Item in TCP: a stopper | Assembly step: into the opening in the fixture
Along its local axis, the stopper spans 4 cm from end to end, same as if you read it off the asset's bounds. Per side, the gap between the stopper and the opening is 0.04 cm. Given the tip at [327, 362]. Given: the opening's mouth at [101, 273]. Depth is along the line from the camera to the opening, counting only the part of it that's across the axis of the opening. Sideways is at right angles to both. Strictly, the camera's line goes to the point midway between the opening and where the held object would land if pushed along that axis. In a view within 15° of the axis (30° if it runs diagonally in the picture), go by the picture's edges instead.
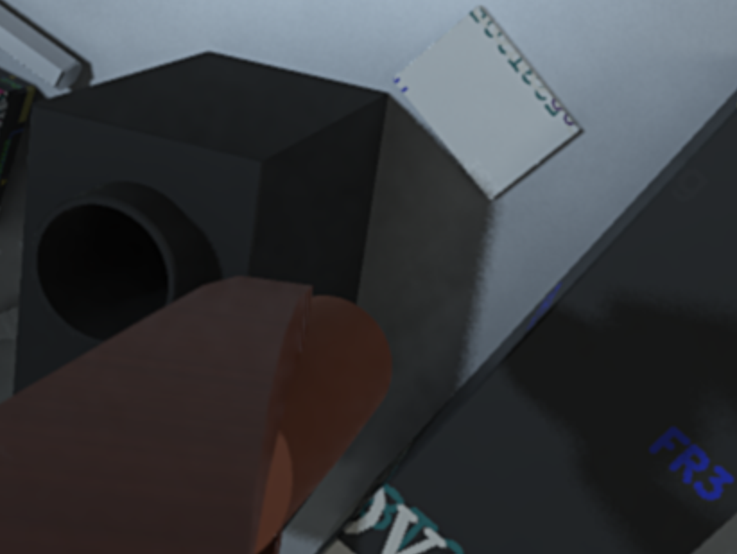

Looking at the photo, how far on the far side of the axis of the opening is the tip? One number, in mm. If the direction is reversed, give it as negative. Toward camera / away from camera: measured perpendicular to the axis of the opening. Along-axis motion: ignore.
-27.8

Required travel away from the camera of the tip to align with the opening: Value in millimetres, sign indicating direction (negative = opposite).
27.8

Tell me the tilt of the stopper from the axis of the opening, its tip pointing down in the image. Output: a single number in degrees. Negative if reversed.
5

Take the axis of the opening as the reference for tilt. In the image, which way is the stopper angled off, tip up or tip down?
Tip down

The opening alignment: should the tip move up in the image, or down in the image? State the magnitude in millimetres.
up, 30.8 mm

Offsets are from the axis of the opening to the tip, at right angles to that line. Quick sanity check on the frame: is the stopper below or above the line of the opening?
Below

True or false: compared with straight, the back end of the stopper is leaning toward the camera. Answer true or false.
true

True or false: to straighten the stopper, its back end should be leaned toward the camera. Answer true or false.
false

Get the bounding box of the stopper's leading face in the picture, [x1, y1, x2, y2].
[264, 296, 391, 427]

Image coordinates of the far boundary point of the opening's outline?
[55, 311]

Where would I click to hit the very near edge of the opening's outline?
[150, 234]

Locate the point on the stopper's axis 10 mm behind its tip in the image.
[299, 383]

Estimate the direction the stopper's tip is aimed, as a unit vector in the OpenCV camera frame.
[0.18, -0.11, 0.98]

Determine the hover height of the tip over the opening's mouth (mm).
9.9 mm

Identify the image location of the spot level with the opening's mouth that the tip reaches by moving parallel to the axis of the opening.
[352, 335]
